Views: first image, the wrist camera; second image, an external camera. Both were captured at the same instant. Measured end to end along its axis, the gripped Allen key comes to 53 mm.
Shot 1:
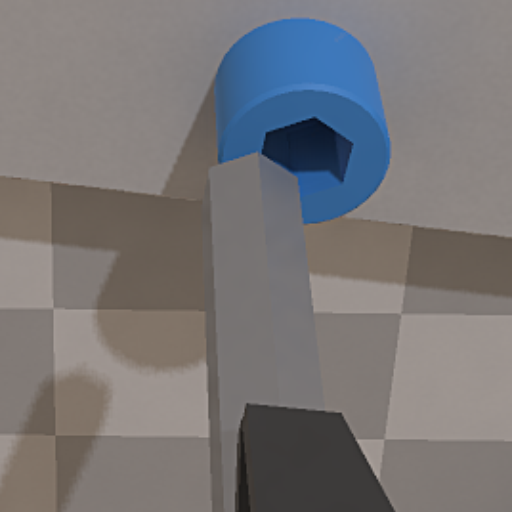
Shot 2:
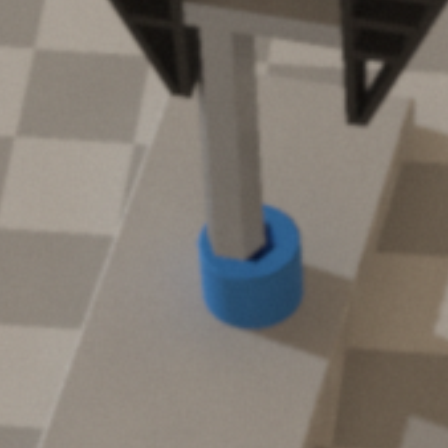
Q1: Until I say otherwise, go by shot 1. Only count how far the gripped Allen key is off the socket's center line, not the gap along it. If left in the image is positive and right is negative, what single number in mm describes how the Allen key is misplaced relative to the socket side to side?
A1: +4.9 mm

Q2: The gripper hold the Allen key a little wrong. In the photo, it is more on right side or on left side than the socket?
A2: Left side

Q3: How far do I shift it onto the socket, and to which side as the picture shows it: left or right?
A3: 4.9 mm to the right

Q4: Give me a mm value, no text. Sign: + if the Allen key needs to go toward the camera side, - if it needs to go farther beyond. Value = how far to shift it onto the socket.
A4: -1.7

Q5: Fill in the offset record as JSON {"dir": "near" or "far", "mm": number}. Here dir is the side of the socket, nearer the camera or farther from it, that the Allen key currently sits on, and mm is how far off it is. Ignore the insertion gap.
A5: {"dir": "near", "mm": 1.7}
